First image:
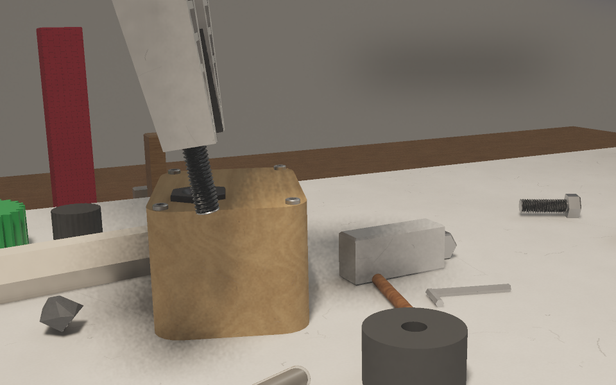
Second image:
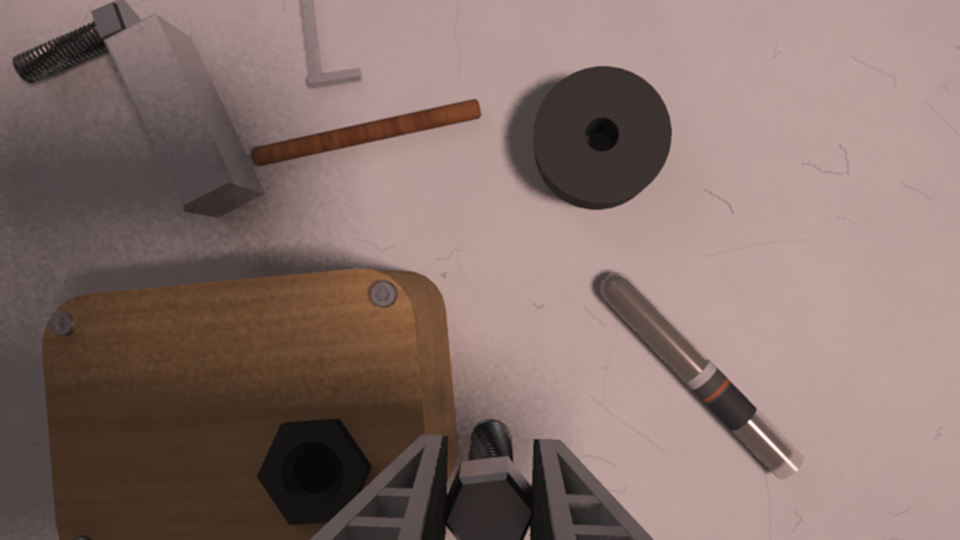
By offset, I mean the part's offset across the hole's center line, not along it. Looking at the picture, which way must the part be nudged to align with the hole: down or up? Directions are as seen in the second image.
Down

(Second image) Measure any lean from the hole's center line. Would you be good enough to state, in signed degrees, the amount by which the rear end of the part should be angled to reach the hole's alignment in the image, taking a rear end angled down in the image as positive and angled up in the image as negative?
-8°

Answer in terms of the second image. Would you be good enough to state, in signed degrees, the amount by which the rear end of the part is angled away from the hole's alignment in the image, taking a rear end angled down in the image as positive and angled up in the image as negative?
+8°

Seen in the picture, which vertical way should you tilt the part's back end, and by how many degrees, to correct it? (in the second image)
Up, 8°

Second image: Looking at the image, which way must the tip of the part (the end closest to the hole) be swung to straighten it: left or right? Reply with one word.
right

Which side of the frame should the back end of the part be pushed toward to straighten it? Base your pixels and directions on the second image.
Left

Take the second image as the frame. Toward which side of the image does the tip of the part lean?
Left

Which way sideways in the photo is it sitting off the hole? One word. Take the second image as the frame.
right

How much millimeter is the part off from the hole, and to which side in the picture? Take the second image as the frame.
34.9 mm to the right

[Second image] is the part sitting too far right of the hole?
yes
